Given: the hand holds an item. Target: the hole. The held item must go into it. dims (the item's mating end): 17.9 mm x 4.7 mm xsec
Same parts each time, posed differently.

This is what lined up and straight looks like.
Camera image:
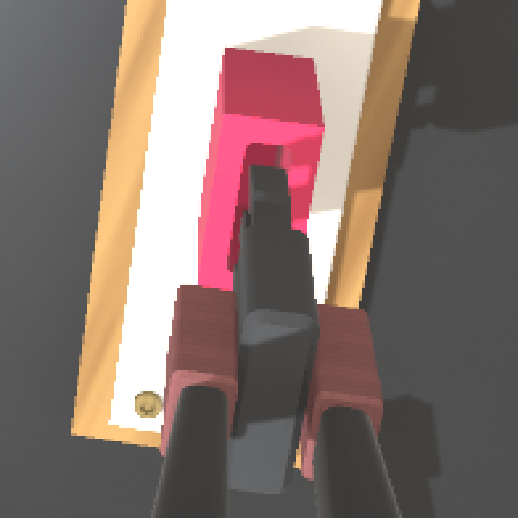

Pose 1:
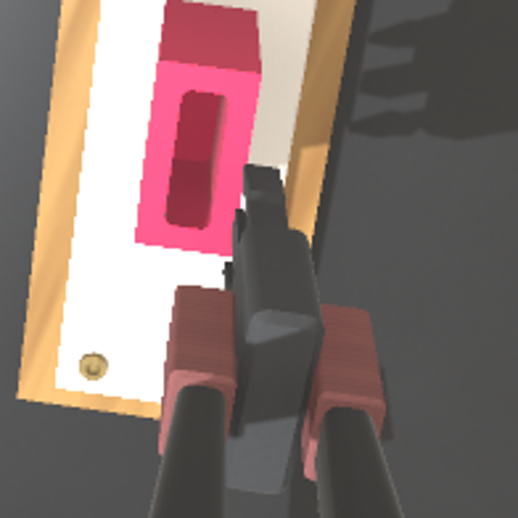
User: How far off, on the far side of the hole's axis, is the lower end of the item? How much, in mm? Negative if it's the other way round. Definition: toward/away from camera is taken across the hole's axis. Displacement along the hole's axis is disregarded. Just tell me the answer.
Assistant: 8

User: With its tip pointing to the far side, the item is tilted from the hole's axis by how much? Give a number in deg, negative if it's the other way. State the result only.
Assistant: 0
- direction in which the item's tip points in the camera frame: [0.04, -0.31, 0.95]
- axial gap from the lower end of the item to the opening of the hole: 1 mm

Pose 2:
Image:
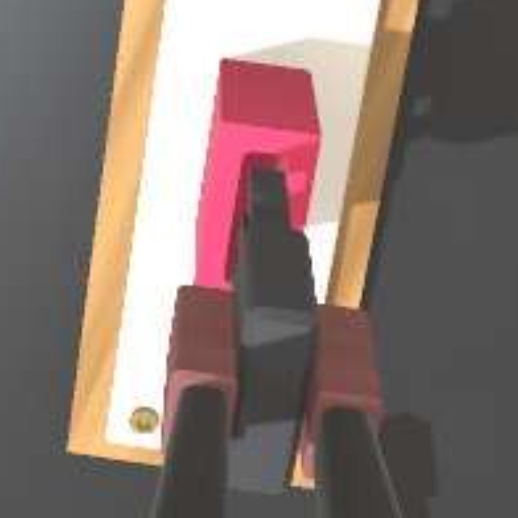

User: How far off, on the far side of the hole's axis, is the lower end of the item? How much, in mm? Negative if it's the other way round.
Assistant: 0

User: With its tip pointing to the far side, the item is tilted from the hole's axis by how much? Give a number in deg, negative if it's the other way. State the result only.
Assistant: 0
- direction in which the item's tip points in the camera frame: [0.07, -0.29, 0.96]
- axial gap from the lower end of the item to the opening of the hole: 2 mm

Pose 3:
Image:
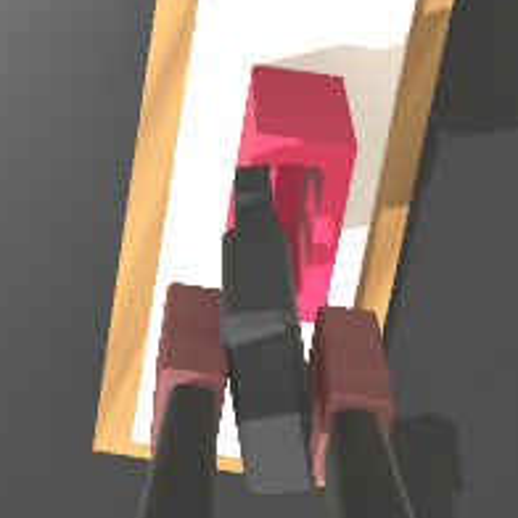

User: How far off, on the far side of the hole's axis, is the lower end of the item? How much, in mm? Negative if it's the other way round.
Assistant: -3

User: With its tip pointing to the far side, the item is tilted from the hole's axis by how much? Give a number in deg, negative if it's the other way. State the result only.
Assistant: 0
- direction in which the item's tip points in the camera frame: [0.07, -0.31, 0.95]
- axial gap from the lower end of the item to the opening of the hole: 2 mm

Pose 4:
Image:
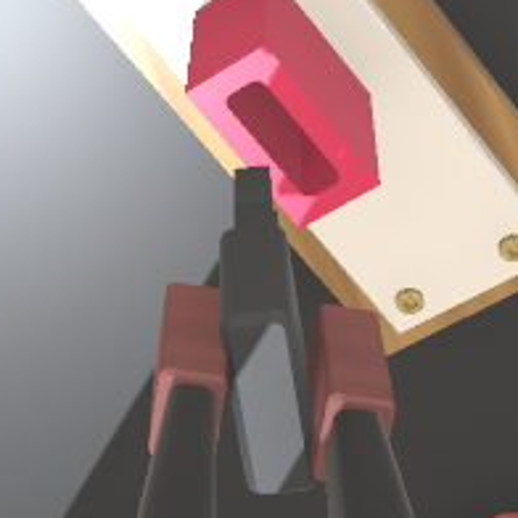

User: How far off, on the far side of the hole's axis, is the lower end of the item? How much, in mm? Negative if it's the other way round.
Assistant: 6

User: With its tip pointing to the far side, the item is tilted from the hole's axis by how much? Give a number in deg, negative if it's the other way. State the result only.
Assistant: 8
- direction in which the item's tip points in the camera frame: [0.08, -0.30, 0.95]
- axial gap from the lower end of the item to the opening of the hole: 10 mm

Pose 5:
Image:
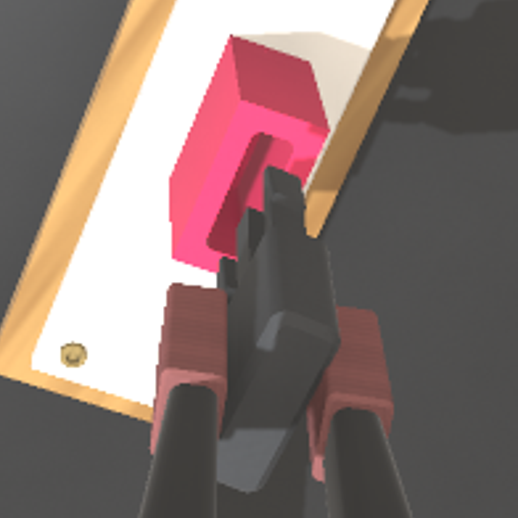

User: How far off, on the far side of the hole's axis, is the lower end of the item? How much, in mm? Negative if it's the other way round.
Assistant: -3

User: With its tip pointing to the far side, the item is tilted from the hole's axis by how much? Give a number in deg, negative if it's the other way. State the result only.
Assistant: 2
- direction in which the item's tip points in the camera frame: [0.08, -0.30, 0.95]
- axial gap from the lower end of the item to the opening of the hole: 12 mm

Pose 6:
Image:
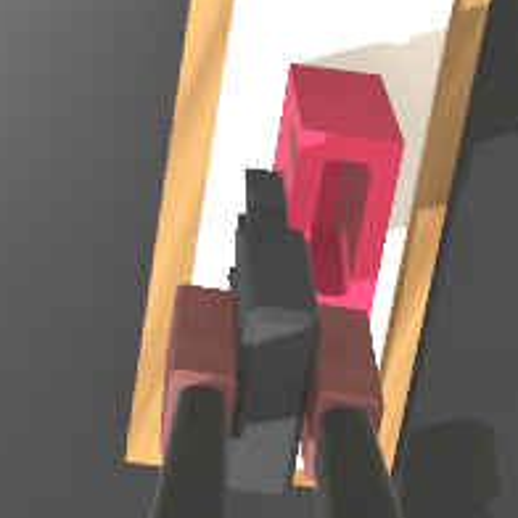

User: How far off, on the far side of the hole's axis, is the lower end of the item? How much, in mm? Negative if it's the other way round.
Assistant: -2

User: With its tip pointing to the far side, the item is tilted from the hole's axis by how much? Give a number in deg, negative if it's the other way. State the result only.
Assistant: 0
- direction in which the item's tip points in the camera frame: [0.06, -0.28, 0.96]
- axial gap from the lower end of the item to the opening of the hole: 0 mm
